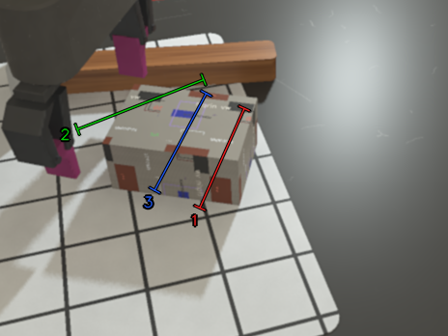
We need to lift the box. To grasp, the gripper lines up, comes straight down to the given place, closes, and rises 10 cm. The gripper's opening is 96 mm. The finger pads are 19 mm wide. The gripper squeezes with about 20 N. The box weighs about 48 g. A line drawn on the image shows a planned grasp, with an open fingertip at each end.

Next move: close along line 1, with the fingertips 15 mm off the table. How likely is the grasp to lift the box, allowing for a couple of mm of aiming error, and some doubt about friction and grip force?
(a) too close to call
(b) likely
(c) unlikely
b
